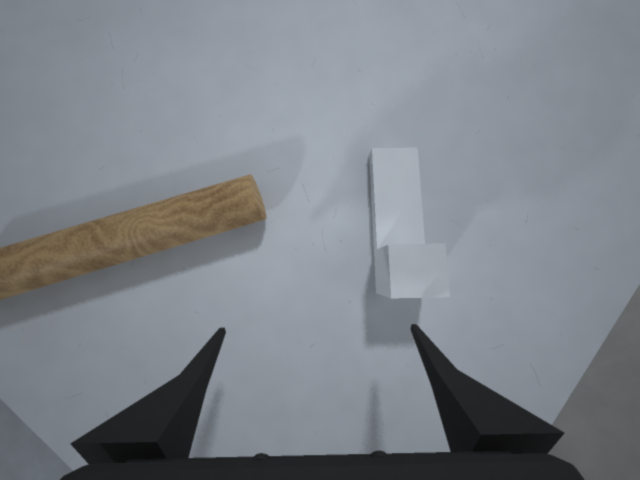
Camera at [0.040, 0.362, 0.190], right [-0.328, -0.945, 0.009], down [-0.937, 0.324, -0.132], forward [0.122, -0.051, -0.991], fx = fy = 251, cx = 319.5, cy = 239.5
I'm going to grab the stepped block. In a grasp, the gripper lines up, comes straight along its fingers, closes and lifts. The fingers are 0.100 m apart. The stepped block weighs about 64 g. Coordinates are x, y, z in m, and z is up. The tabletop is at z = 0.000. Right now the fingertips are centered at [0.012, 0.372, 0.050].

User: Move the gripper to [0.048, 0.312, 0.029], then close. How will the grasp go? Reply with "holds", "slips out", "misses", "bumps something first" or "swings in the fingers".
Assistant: holds

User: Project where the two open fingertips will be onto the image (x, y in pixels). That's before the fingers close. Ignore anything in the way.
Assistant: [309, 237] and [463, 235]

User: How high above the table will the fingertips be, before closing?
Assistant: 0.029 m

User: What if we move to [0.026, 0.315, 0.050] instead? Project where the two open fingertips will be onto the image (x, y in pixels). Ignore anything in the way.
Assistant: [316, 269] and [495, 267]

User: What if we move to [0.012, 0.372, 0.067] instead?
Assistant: [211, 338] and [424, 334]

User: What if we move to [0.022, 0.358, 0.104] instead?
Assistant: [197, 321] and [499, 316]

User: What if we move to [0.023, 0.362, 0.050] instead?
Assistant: [236, 304] and [419, 301]

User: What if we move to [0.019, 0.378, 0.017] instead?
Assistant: [230, 312] and [380, 310]

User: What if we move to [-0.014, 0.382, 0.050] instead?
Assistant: [220, 386] and [410, 382]

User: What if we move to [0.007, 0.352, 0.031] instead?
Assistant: [269, 321] and [432, 318]

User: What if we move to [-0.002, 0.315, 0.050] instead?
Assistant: [332, 319] and [515, 316]
